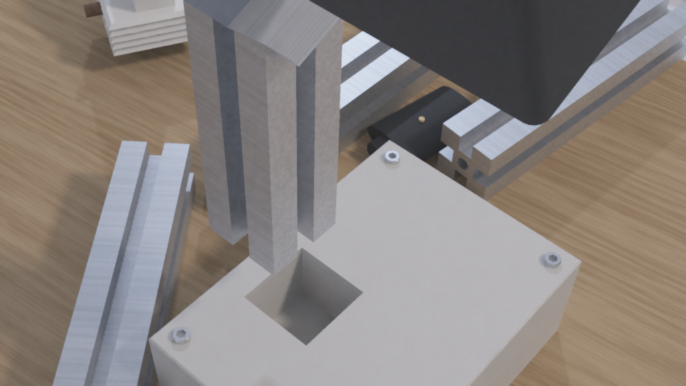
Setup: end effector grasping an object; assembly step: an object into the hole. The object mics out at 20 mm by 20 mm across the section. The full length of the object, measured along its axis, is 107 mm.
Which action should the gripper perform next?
Shift the object 6.7 mm to the right and 1.9 mm nearer to the camera. Then slide it straight in.
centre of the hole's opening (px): [304, 294]
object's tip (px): [272, 225]
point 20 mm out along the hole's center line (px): [303, 244]
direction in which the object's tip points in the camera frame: [-0.04, 0.66, 0.75]
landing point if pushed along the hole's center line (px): [276, 289]
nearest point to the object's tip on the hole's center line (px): [303, 231]
